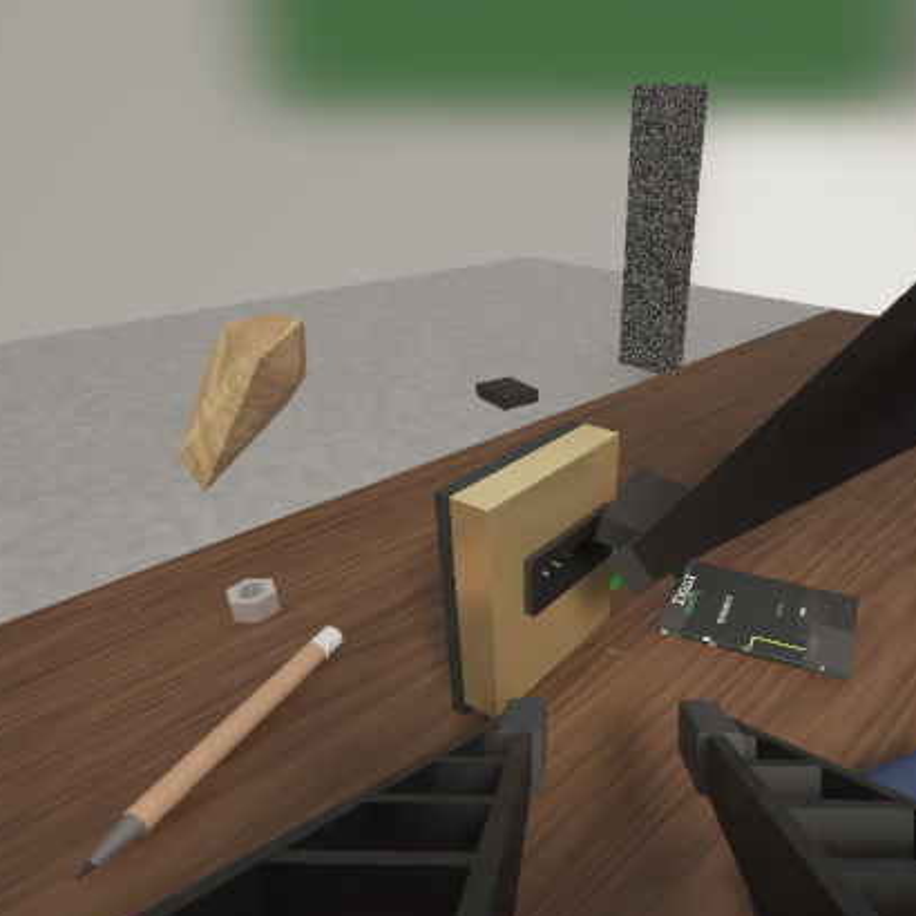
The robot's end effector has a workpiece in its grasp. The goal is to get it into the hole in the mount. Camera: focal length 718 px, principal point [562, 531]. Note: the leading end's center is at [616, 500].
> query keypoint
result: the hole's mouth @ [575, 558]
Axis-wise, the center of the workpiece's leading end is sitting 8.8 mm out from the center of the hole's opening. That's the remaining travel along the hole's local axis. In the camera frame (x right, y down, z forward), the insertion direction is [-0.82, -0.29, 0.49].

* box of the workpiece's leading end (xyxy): [593, 464, 636, 539]
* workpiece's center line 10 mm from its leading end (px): [647, 513]
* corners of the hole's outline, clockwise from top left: [542, 570], [605, 523], [604, 547], [542, 596]
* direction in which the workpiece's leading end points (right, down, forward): [-0.90, -0.40, 0.17]
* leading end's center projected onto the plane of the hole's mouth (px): [590, 492]

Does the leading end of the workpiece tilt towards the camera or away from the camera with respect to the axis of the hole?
towards

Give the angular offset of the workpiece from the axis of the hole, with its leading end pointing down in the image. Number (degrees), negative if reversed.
-5

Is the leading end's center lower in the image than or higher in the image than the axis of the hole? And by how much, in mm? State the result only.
higher, 20.2 mm

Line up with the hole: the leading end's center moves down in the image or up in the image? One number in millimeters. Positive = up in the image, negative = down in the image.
-20.2

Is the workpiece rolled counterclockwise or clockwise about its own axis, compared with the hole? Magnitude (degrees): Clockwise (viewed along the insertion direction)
0°

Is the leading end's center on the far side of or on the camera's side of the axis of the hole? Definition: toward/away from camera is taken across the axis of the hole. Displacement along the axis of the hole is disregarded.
camera's side

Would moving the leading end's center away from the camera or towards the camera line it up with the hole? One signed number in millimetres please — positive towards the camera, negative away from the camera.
-4.4
